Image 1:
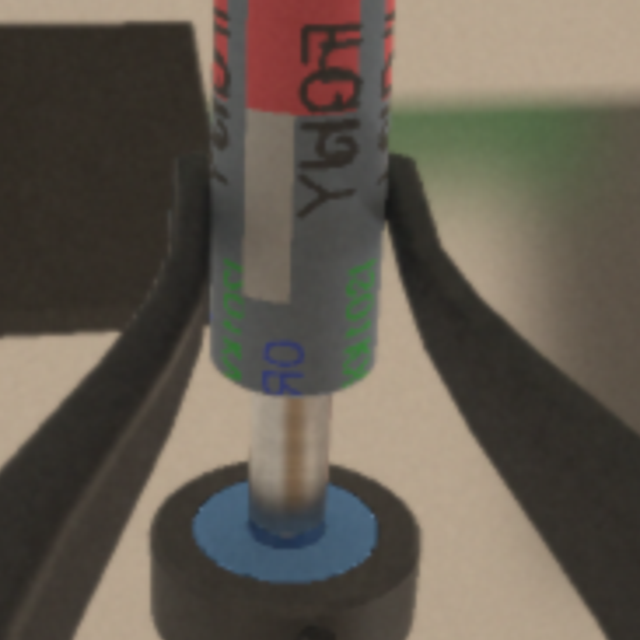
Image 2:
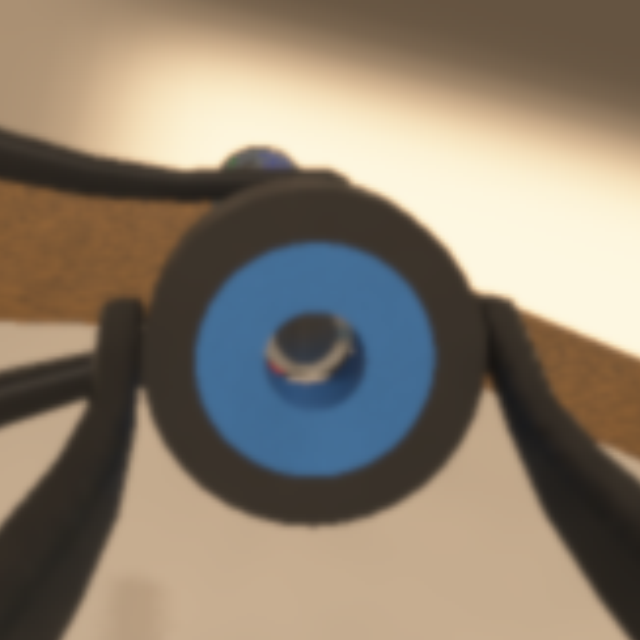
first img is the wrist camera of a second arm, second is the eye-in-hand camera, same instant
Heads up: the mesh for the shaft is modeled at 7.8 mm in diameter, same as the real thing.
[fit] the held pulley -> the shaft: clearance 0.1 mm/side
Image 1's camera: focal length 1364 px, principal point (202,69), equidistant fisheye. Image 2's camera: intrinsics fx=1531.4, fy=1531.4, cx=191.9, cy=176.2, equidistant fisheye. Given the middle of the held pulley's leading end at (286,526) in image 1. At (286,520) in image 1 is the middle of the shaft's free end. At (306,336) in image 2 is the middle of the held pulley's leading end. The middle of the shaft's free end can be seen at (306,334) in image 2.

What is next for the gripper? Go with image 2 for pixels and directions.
It's lined up and straight, so guide it straight on.
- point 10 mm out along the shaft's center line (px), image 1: (282,598)
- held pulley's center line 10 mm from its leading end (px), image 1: (282,603)
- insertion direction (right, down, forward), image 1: [0.01, -0.96, -0.28]
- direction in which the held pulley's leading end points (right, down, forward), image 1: [0.01, -0.96, -0.28]
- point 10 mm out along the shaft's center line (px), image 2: (314,359)
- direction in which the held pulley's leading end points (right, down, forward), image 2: [0.01, -0.09, 1.00]
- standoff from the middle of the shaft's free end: 0.001 m
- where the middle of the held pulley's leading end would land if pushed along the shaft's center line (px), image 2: (306,334)
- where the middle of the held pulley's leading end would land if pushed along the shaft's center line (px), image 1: (286,520)
